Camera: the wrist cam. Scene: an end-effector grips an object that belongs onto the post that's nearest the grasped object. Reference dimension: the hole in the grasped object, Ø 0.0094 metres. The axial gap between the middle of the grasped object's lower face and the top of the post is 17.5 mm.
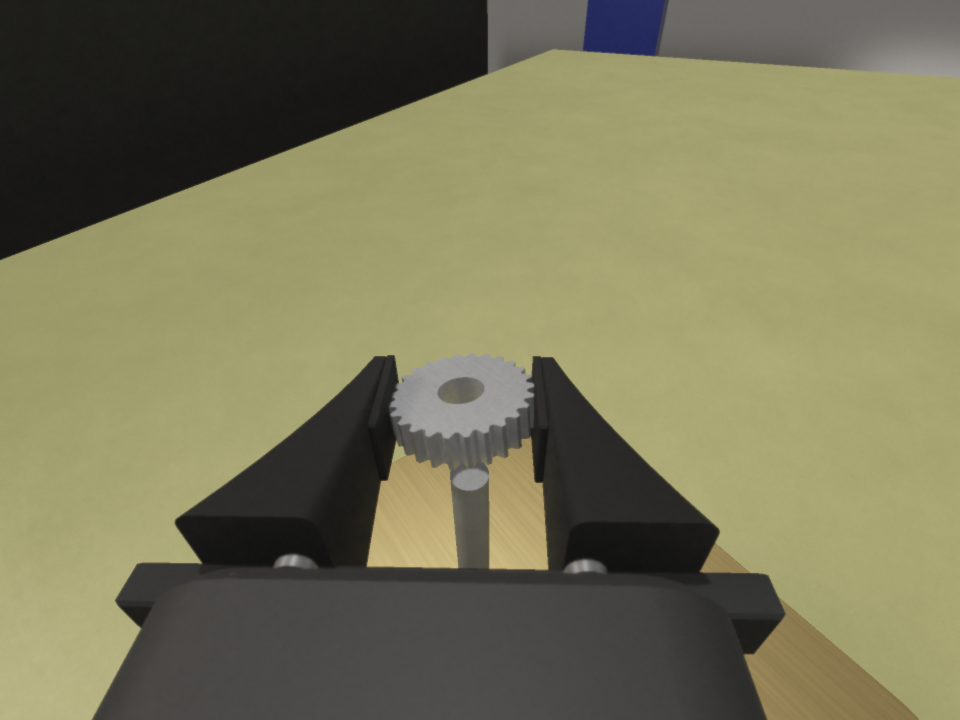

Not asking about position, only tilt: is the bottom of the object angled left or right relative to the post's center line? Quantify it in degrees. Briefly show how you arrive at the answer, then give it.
Bottom at (465, 419)
10 mm back along its center line: (459, 379)
If it were straight, that would be at (463, 384)
The difference has a component of 3.8 px left
At about 5.15 px/mm, that's 3.8 / 5.15 = 0.7 mm
Its top leans asin(0.7 / 10) = 4° that way, so its bottom points right
Answer: 4° right
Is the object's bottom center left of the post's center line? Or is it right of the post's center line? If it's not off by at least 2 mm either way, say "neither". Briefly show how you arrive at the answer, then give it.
Bottom at (465, 419), post at (469, 473)
Gap along the axis ≈ 17.5 mm
Pushed straight on, it lands at (467, 471)
Its miss has a component of 1.5 px left
Scale that way ≈ 4.37 px/mm
Offset = 1.5 / 4.37 = 0.3 mm
Answer: neither
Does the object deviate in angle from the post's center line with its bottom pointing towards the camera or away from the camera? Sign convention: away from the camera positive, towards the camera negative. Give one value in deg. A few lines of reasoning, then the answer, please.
If it were straight, the object would be seen about 43° from end-on
It's seen about 53° from end-on
Its top leans 53 - 43 = 10° away from the camera, so its bottom points towards the camera
Answer: -10
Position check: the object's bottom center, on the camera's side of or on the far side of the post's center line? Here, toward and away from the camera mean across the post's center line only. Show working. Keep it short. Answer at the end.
Bottom at (465, 419), post at (469, 473)
Gap along the axis ≈ 17.5 mm
Pushed straight on, it lands at (467, 471)
Its miss has a component of 2.2 px away from the camera
Scale that way ≈ 3.6 px/mm
Offset = 2.2 / 3.6 = 0.6 mm
Answer: Far side
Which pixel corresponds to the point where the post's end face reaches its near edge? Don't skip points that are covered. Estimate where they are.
(470, 490)
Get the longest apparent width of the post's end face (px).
39
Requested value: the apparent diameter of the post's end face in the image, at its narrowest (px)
32
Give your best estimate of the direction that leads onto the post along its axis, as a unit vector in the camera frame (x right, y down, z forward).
[0.02, 0.76, 0.65]
